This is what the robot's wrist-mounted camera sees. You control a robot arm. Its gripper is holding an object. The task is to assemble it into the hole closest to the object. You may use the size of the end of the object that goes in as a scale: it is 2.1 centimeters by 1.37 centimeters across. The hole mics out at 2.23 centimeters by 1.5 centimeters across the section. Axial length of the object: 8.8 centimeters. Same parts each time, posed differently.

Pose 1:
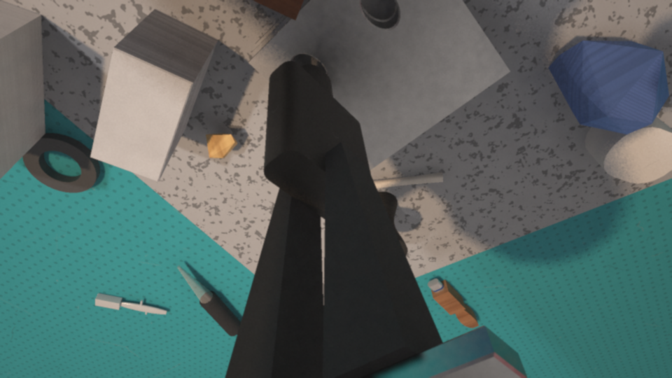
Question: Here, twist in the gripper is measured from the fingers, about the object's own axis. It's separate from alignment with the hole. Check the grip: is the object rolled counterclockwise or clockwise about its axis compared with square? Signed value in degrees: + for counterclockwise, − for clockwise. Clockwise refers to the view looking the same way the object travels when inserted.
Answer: 0.0
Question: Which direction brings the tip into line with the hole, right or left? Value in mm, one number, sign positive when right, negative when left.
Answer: -3.0
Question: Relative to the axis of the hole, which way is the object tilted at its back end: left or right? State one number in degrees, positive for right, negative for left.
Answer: 4.4
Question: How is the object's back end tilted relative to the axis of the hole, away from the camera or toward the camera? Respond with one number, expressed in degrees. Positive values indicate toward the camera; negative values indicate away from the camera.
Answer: -4.4
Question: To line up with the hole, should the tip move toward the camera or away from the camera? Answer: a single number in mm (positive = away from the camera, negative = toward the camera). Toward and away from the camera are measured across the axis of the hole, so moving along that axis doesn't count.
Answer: -2.9
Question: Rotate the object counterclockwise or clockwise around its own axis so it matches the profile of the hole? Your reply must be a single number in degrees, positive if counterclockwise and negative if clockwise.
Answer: 1.1

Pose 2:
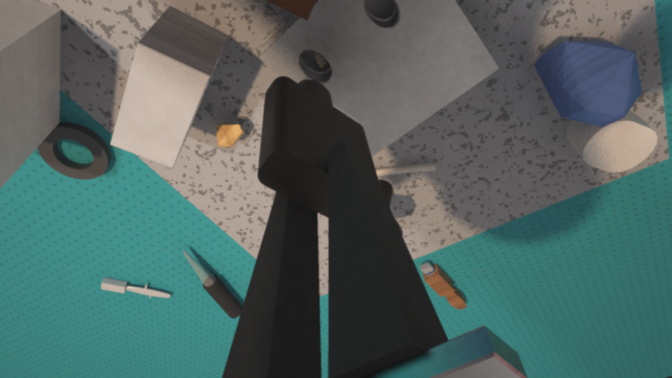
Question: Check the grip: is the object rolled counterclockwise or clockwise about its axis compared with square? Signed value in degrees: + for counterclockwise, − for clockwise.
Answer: 11.2
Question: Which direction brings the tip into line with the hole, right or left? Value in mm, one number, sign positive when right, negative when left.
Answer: 0.7
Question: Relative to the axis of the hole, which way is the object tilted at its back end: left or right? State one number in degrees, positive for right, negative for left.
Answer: 3.2
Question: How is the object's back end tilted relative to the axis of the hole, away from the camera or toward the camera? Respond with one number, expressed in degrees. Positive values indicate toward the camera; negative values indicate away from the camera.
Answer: 2.4
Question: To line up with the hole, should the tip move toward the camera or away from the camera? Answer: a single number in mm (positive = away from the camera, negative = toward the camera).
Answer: -6.0
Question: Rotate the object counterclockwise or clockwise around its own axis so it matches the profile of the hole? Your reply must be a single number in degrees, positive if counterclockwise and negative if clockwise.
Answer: -11.2

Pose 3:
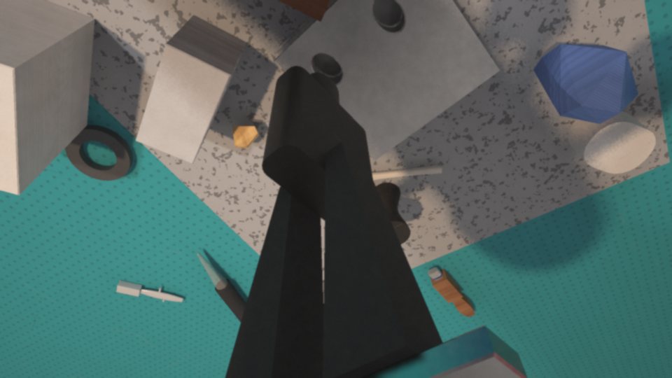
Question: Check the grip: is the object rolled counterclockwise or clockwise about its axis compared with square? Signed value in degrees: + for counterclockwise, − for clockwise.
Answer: 0.0
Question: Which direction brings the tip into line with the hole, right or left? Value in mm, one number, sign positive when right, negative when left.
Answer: 2.5
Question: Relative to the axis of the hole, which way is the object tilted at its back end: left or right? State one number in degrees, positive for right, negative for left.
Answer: 0.8
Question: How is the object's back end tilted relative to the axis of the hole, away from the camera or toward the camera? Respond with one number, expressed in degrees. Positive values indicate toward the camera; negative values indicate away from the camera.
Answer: -3.5
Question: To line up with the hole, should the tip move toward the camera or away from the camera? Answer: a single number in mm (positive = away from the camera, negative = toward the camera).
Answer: 3.4
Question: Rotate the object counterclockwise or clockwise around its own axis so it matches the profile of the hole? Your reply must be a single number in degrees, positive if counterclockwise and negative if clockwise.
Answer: 0.5

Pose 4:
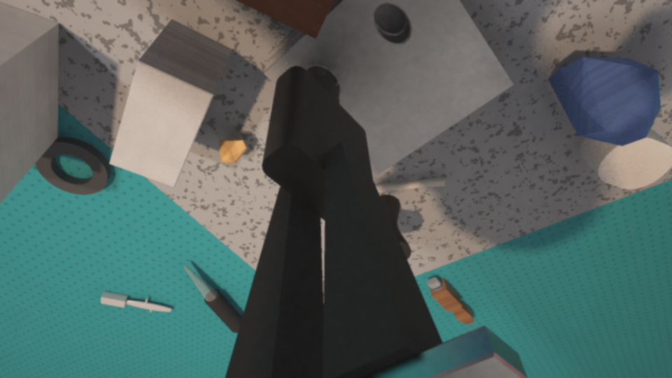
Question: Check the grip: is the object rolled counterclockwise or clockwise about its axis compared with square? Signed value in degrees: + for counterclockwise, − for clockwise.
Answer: 0.0
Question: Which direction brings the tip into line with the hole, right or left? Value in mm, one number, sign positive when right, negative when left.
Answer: 0.0
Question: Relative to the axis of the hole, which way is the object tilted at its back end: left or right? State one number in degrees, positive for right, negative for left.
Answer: 0.0
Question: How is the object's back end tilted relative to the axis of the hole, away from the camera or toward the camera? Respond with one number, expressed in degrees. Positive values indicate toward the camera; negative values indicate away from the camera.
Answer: 0.0
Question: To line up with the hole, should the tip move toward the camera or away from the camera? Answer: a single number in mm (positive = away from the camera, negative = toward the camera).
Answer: 0.0
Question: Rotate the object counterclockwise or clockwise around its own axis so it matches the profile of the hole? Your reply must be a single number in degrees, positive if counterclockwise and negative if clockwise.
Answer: 0.0

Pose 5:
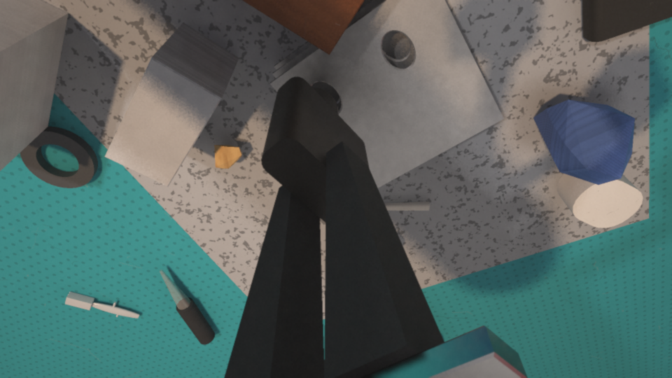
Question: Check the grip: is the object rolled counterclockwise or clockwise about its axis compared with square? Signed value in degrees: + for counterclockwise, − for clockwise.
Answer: 0.2
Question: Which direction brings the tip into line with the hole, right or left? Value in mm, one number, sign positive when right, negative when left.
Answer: 1.9
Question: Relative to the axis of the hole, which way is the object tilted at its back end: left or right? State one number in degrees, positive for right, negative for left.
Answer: 0.0
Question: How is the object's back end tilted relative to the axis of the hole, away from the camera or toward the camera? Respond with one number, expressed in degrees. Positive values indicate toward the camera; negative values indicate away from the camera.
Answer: 3.5
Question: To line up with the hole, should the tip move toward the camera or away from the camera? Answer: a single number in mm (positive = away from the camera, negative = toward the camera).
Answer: 1.0
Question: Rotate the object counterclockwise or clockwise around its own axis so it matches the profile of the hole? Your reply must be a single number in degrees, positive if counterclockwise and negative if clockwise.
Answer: -6.5
